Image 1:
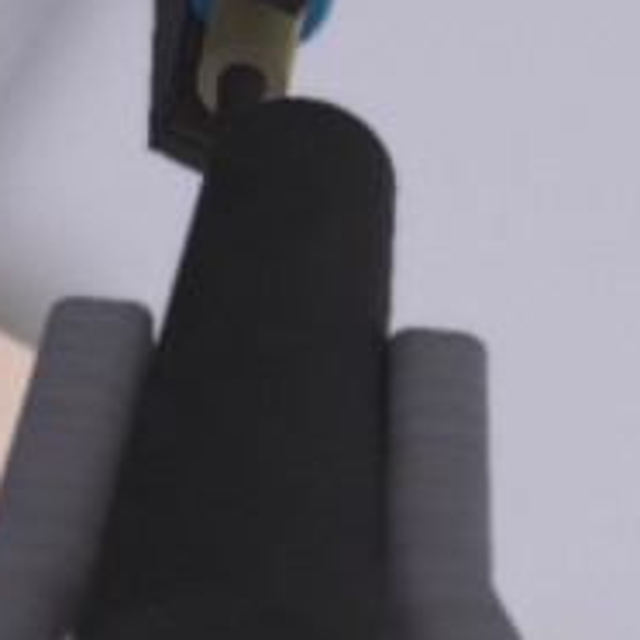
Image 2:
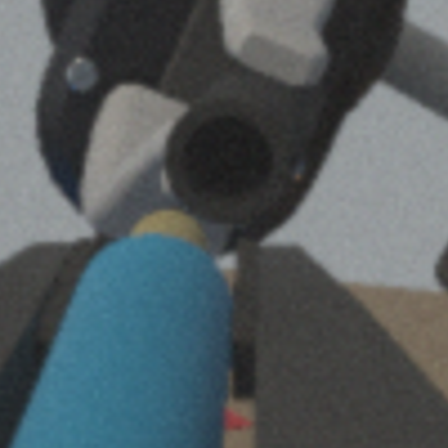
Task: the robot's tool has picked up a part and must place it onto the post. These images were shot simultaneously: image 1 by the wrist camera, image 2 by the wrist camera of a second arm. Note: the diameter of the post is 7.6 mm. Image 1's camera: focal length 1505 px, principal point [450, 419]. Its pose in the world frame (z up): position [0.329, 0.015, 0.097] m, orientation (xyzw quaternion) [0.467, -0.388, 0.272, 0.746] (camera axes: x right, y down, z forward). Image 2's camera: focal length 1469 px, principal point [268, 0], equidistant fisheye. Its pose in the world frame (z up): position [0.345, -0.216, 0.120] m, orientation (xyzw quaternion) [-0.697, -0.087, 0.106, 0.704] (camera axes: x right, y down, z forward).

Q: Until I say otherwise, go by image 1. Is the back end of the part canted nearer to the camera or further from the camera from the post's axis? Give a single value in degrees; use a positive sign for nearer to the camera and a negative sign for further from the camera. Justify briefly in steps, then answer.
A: If it were straight, the part would be seen about 33° from end-on
It's seen about 27° from end-on
Its back end leans 33 - 27 = 6° nearer to the camera, so its leading end points further from the camera
Answer: 6
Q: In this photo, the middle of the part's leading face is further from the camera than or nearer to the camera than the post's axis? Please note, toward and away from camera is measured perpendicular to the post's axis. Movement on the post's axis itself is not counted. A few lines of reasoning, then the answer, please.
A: Image 1: leading end at [301, 184], post at [227, 158]
Image 2: leading end at [227, 161], post at [175, 217]
Let g be the gap along the axis, d the offset away from image 1's camera, and s the offset to the right in image 1
s ≈ 5.2 mm
In image 1 it looks 0.6 mm out along the axis: 0.54 g + 0.84 d - 0.04 s = 0.6
In image 2 it looks 3.6 mm across the axis (right is positive): -1.0 d + 0.09 s = 3.6
Solving: g = 6.4 mm, d = -3.1 mm
Answer: Nearer
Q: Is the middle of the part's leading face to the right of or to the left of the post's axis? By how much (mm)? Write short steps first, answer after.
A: Leading end at [301, 184], post at [227, 158]
Gap along the axis ≈ 6.3 mm
Pushed straight on, it lands at [308, 134]
Its miss has a component of 75.1 px to the right
Scale that way ≈ 14.52 px/mm
Offset = 75.1 / 14.52 = 5.2 mm
Answer: 5.2 mm right
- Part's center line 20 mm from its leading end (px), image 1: [275, 345]
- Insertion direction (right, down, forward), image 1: [0.00, -0.66, 0.75]
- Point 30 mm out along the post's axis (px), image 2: [192, 147]
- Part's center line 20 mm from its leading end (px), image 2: [251, 129]
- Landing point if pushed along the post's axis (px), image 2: [225, 176]
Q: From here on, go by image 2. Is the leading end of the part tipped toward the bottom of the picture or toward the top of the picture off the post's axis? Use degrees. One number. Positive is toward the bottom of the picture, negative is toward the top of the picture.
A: -3
